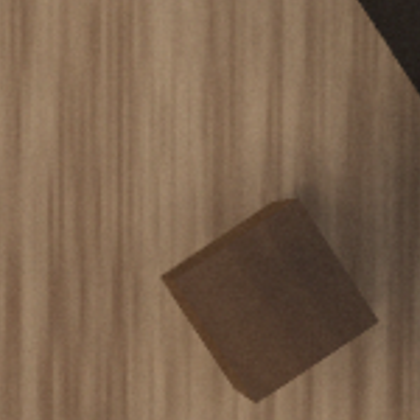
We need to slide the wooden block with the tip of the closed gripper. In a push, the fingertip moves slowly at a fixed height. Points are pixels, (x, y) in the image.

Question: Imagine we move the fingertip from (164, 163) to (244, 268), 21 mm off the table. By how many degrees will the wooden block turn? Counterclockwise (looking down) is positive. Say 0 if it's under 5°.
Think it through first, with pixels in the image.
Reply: In the image, it goes mostly down.
The center of mass is at (264, 298). Projected to the push's height, it's at (269, 299).
The push's line passes through the center of mass.
Pushing down, through the center of mass, slides it with almost no turn.
Answer: 0
